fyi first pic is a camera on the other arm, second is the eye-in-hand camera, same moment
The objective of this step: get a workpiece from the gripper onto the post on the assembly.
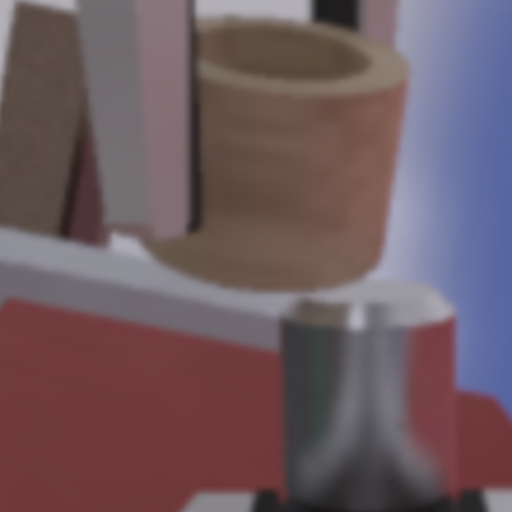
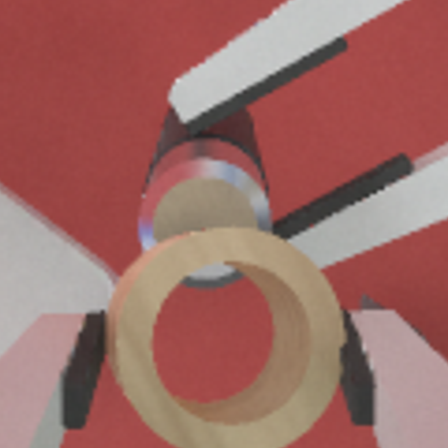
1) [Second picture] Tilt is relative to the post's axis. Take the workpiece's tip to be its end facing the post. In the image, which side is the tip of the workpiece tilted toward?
Left
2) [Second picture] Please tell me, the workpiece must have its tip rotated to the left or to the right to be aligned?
To the right.
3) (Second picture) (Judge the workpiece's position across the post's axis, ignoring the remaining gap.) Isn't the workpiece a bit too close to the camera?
No
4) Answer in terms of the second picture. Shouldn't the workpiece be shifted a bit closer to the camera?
Yes
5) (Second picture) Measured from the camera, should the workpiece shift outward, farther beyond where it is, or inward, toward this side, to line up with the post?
Inward
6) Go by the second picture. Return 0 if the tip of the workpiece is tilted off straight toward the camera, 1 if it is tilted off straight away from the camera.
1
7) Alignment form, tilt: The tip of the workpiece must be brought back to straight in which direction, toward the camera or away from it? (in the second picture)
The tip must be brought back 15° toward the camera.
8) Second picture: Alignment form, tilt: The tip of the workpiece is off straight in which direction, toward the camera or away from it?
The tip is off straight by 15° away from the camera.
